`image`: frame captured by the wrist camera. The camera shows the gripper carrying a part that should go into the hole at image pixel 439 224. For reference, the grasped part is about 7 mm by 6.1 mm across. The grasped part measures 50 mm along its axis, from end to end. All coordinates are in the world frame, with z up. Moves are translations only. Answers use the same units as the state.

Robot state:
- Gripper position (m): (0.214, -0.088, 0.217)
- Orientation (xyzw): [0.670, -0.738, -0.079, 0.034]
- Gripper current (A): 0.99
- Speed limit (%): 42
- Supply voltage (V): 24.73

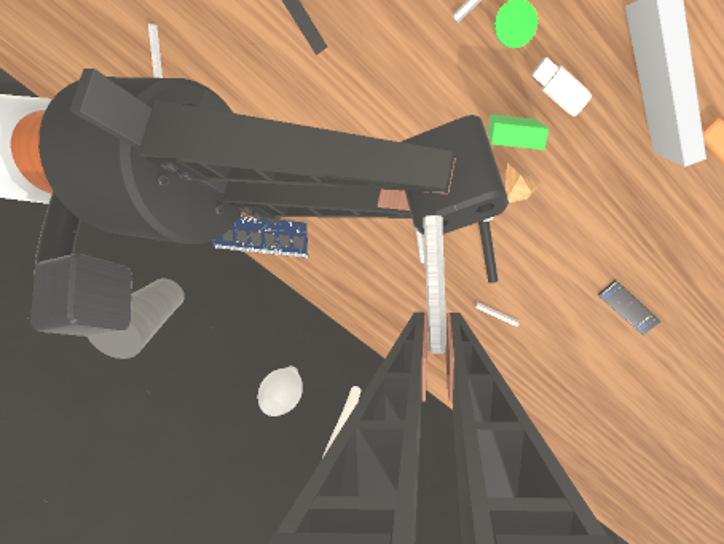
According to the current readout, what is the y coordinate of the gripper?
-0.088 m
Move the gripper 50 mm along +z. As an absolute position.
(0.214, -0.088, 0.267)
